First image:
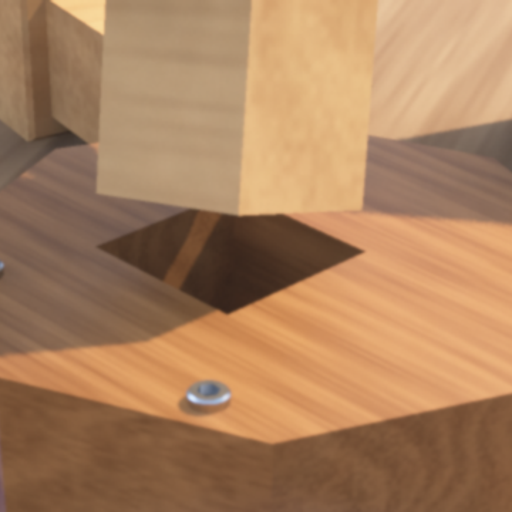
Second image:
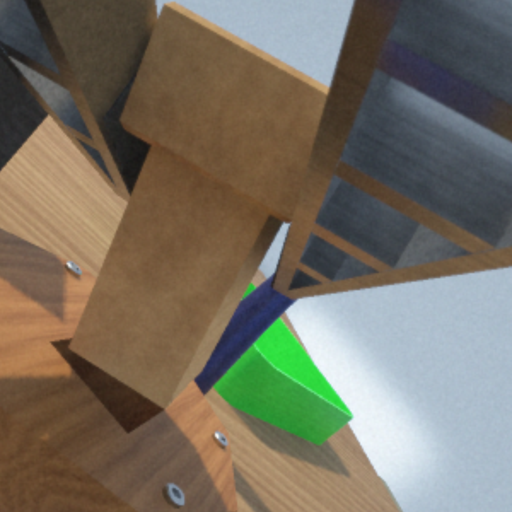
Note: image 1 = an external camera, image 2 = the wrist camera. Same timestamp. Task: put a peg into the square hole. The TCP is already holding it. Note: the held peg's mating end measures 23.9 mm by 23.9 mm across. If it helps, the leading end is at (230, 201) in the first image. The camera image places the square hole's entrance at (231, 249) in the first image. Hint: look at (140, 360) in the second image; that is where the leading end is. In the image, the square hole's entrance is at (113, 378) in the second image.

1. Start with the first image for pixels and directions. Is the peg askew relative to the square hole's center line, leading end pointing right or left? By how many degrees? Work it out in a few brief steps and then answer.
Leading end at (230, 201)
20 mm back along its center line: (240, 40)
If it were straight, that would be at (230, 50)
The difference has a component of 9.7 px right
At about 8.17 px/mm, that's 9.7 / 8.17 = 1.2 mm
Its rear end leans asin(1.2 / 20) = 3° that way, so its leading end points left
Final answer: Left, 3 deg
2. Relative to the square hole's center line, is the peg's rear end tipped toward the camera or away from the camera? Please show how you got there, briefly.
If it were straight, the peg would be seen about 65° from end-on
It's seen about 85° from end-on
Its rear end leans 85 - 65 = 20° away from the camera, so its leading end points toward the camera
Final answer: Away
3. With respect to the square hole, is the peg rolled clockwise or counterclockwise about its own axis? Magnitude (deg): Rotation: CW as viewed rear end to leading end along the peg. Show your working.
Across its leading end, its midline runs from (162, 191) to (302, 212)
Matched to the square hole, that would run from (166, 191) to (298, 212)
So it's rolled about 4° counterclockwise
Final answer: Counterclockwise, 4 deg
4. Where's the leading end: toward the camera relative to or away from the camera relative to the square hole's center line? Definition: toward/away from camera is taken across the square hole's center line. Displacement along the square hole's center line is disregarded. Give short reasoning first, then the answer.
The first image: leading end at (230, 201), square hole at (231, 249)
The second image: leading end at (140, 360), square hole at (113, 378)
Let g be the gap along the axis, d the offset away from the first image's camera, and s the offset to the right in the first image
s ≈ -0.1 mm
In the first image it looks 6.0 mm out along the axis: 0.89 g + 0.45 d = 6.0
In the second image it looks 1.2 mm across the axis (down is positive): -0.8 d - 0.6 s = 1.2
Solving: g = 7.5 mm, d = -1.4 mm
Final answer: Toward
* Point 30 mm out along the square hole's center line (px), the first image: (231, 26)
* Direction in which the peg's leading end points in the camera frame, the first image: [-0.07, 0.97, 0.21]
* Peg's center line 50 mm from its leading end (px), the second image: (243, 147)
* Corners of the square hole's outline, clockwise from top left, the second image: (49, 341), (101, 333), (166, 408), (127, 434)
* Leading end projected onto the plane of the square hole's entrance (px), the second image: (118, 381)
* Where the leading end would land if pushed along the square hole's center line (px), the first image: (230, 254)
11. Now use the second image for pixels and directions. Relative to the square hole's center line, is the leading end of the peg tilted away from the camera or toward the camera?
Away
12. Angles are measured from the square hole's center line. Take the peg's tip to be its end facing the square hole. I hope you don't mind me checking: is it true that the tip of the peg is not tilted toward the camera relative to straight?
Yes
